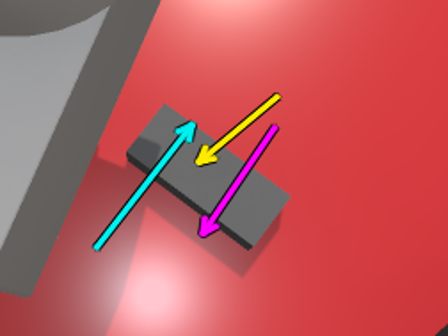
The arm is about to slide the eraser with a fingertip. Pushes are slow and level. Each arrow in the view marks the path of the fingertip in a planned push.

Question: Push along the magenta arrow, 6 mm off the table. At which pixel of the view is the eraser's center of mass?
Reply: (206, 177)

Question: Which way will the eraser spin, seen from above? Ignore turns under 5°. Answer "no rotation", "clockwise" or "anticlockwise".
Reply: clockwise
